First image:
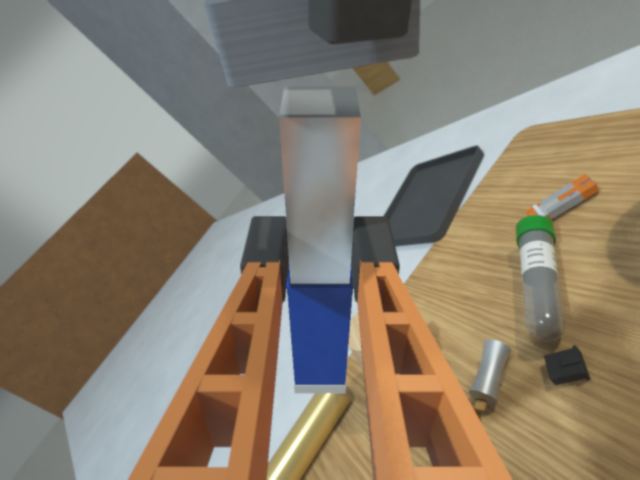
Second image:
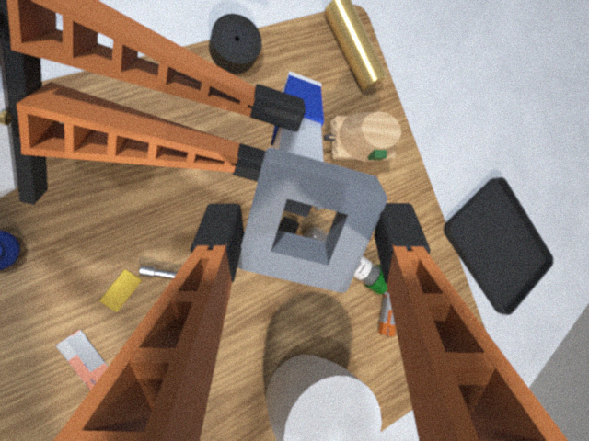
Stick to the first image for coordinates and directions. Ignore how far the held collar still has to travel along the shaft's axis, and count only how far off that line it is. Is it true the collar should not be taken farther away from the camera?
Yes
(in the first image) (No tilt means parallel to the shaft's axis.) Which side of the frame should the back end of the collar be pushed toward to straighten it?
Right
